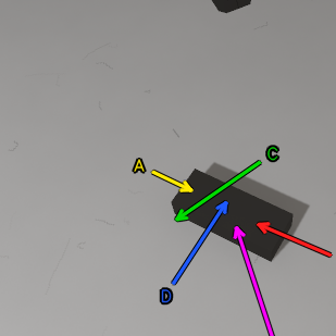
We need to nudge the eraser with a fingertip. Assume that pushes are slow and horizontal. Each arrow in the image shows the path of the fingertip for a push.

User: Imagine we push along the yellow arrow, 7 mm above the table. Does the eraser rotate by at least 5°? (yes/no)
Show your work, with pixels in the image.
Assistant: The push goes from [153, 172] to [190, 190].
In the image, it goes mostly right.
The center of mass is at [231, 213].
The push's line passes through the center of mass.
Pushing right, through the center of mass, slides it with almost no turn.
Answer: no
